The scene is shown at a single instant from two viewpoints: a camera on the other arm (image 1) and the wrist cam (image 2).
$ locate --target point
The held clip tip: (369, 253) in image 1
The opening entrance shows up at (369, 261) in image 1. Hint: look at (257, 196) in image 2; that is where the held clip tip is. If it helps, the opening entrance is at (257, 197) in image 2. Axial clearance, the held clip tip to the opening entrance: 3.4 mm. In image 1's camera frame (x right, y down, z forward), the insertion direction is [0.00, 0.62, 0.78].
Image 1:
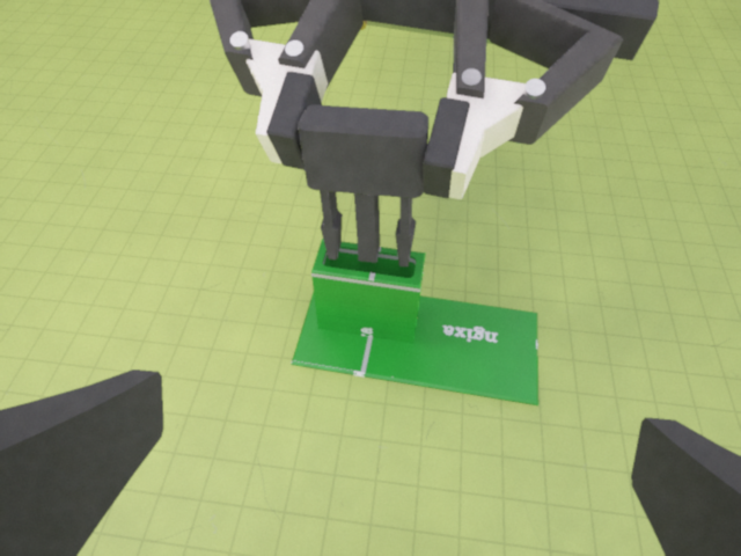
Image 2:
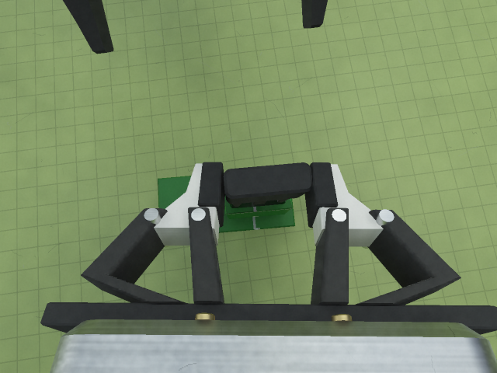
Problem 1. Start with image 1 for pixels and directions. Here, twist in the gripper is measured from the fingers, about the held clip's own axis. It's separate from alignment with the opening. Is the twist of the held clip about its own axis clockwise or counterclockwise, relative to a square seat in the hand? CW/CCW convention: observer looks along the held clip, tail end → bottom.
counterclockwise

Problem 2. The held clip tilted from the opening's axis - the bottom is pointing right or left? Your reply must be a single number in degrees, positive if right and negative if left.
2

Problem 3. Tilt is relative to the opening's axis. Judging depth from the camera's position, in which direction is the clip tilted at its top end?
Away from the camera's position

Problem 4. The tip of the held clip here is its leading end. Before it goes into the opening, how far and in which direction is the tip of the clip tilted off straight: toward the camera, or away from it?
2° toward the camera

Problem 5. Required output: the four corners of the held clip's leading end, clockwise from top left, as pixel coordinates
(333, 240), (411, 248), (408, 266), (327, 258)

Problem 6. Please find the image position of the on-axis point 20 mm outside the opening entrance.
(369, 215)

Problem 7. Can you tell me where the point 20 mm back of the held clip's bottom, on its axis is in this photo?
(367, 204)

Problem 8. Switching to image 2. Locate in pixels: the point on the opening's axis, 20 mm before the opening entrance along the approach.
(259, 190)

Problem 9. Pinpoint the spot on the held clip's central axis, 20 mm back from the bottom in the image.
(261, 191)

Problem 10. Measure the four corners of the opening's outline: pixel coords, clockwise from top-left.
(228, 191), (284, 186), (286, 203), (230, 208)

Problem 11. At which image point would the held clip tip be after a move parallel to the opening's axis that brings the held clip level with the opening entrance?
(257, 197)

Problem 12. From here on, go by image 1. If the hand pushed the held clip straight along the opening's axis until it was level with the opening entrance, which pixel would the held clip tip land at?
(369, 260)

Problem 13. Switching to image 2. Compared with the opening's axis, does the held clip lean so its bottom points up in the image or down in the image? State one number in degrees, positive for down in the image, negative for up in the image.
-1

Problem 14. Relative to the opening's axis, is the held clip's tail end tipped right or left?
right

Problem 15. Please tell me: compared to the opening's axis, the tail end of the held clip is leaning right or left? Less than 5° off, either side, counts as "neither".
neither
